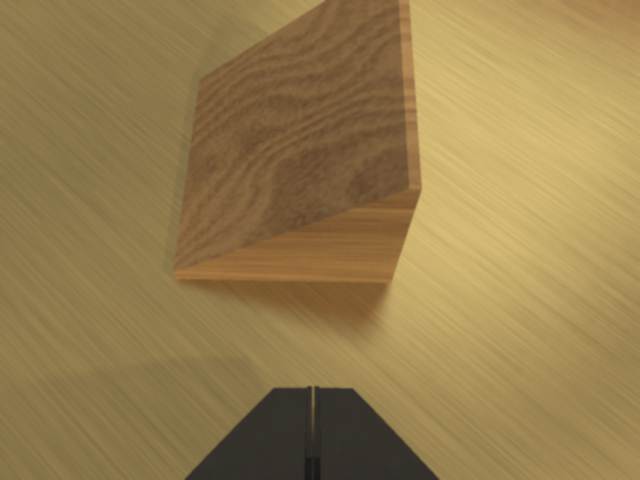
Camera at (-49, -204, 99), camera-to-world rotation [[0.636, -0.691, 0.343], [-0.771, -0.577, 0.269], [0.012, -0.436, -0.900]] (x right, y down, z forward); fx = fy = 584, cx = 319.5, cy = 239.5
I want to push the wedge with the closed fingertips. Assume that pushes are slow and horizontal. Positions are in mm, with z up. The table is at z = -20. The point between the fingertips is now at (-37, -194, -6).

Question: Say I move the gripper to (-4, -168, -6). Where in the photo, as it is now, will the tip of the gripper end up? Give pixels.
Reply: (318, 207)

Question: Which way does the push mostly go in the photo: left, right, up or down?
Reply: up

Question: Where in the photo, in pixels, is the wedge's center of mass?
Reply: (317, 143)

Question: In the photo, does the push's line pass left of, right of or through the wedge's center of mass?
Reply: Through it

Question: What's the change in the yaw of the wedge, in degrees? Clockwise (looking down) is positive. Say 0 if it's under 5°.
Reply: 0

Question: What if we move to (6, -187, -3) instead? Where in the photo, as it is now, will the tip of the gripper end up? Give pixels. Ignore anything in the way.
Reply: (425, 218)
